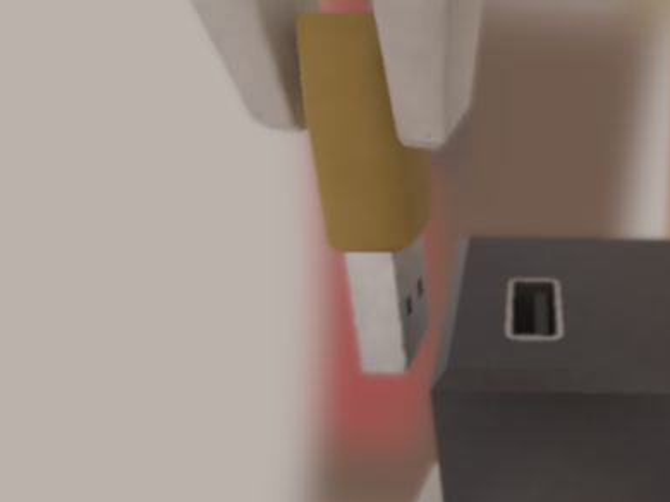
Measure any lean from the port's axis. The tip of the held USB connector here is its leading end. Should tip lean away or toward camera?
away
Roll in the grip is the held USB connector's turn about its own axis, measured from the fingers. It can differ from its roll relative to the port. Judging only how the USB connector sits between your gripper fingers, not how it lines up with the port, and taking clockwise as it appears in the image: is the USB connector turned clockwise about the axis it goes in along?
No
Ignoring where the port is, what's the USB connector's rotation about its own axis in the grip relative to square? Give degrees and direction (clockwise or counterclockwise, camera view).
8° counterclockwise
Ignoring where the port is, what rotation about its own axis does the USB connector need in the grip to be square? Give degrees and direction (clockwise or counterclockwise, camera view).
8° clockwise
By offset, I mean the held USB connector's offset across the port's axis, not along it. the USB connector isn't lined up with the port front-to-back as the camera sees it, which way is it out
forward, toward the camera
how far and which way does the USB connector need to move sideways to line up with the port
15.3 mm right
